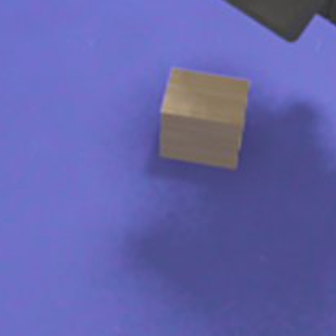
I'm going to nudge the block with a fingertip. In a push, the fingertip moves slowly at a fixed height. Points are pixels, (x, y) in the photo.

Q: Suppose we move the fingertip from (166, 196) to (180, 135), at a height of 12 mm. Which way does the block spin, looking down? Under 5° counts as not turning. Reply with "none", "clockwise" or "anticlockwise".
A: clockwise
